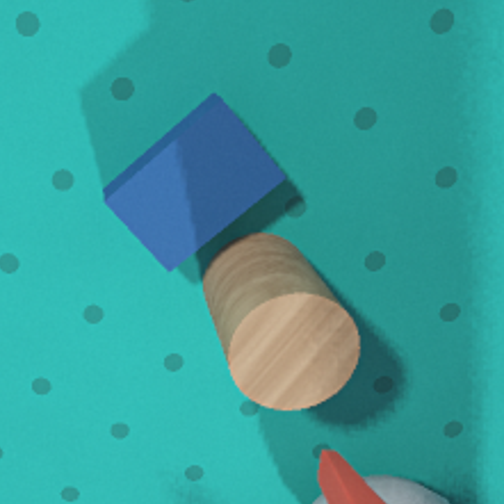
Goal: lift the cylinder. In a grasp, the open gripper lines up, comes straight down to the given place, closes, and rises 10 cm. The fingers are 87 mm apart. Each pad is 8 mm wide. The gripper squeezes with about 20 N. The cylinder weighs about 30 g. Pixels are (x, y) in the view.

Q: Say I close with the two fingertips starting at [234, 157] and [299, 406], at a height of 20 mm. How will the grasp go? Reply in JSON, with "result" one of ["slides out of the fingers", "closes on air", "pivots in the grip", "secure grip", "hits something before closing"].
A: {"result": "secure grip"}
